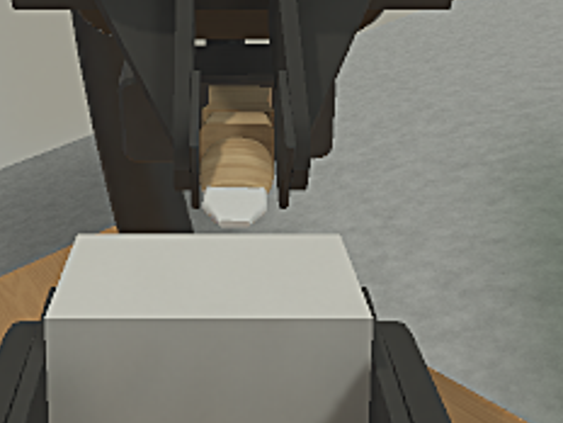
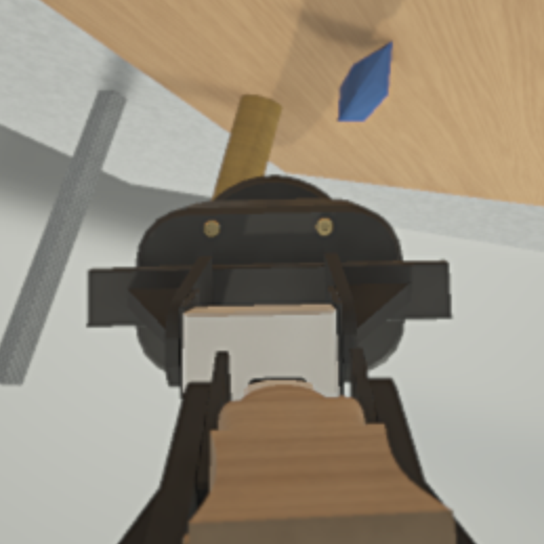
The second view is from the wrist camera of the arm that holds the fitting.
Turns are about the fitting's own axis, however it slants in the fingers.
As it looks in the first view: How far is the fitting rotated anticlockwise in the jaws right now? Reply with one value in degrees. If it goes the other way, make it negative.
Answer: 0
